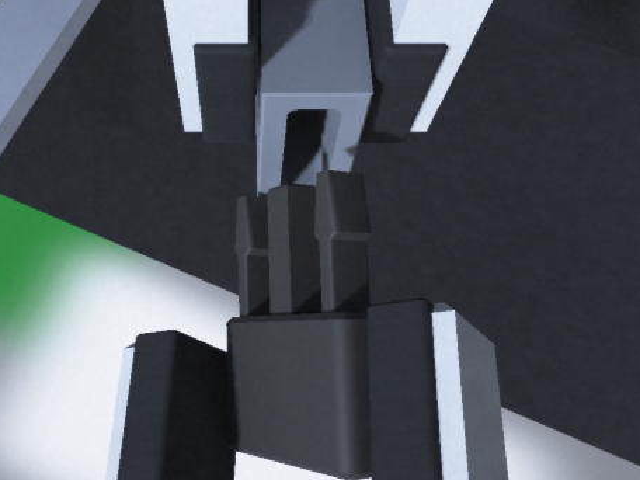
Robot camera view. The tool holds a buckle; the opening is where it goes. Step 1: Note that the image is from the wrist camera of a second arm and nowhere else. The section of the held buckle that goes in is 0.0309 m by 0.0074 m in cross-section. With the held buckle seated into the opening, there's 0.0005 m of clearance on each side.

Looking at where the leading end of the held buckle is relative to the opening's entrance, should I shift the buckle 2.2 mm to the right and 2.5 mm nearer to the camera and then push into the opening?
No. Swing the buckle's rear end 16 deg nearer to the camera, pivoting on its leading end. Turn it 30 deg anticlockwise, as seen from its rear end. Then make that move, and push it straight in.

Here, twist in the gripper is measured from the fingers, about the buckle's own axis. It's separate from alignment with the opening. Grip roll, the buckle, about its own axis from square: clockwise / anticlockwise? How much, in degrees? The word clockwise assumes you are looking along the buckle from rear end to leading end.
Anticlockwise, 27 deg

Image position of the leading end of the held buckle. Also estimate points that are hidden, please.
(295, 187)

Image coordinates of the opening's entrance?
(307, 160)

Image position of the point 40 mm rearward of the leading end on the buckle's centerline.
(303, 434)

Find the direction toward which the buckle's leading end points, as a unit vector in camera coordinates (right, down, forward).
[-0.02, -0.97, 0.22]

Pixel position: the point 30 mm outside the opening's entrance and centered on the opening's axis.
(315, 335)

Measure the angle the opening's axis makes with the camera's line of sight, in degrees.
61 deg

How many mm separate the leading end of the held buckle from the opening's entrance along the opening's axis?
3.7 mm

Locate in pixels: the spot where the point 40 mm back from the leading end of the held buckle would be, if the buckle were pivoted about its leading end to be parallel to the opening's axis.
(304, 434)

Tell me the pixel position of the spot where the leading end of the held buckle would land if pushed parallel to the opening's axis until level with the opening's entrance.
(294, 168)

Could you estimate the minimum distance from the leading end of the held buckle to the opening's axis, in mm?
3.4 mm
